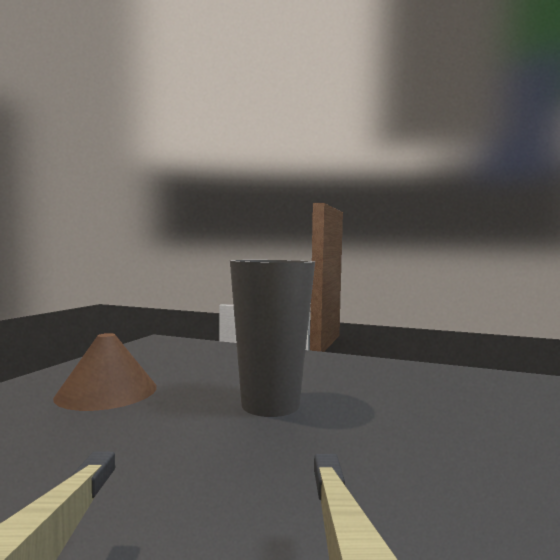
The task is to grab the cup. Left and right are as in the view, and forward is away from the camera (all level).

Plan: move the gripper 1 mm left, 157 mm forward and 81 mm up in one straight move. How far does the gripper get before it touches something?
About 131 mm

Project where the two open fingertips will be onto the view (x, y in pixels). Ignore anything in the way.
(196, 252) and (297, 254)

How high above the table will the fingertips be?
113 mm
